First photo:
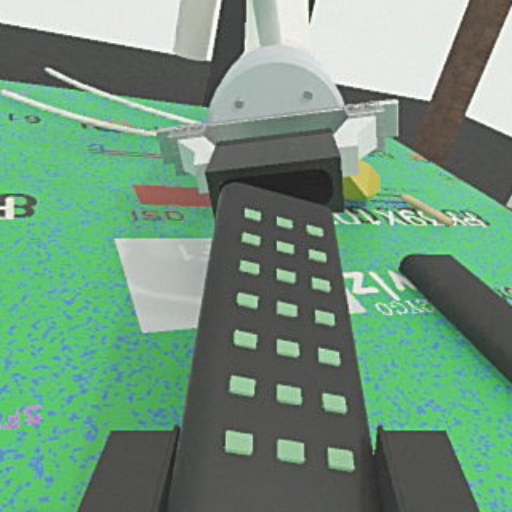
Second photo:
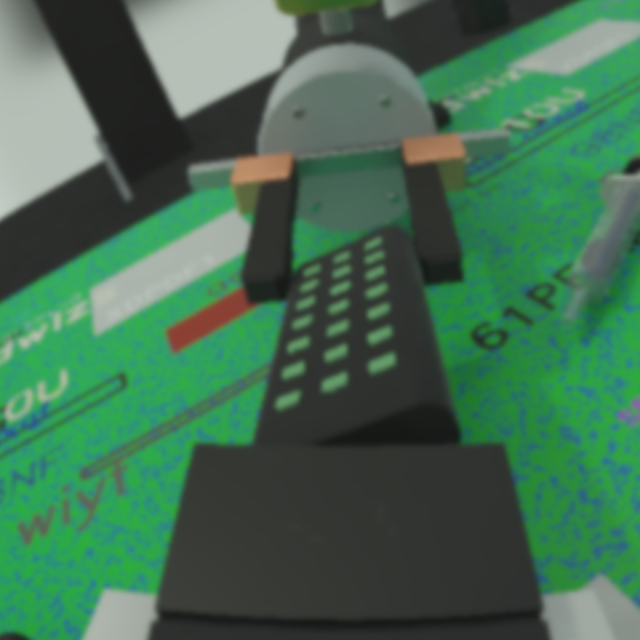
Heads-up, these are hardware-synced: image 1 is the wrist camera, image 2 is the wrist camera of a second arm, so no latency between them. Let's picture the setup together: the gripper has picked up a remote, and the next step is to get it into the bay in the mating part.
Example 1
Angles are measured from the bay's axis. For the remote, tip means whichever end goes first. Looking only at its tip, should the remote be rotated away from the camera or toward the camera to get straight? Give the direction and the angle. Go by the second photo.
Away from the camera, 10°

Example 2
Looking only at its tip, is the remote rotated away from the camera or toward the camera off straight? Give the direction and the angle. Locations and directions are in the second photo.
Toward the camera, 10°

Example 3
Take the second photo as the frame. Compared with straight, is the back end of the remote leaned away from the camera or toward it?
Away from the camera

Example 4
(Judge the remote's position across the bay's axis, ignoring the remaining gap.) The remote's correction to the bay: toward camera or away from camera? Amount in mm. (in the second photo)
Toward camera, 3 mm.

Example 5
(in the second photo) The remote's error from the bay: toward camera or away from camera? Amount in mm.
Away from camera, 3 mm.
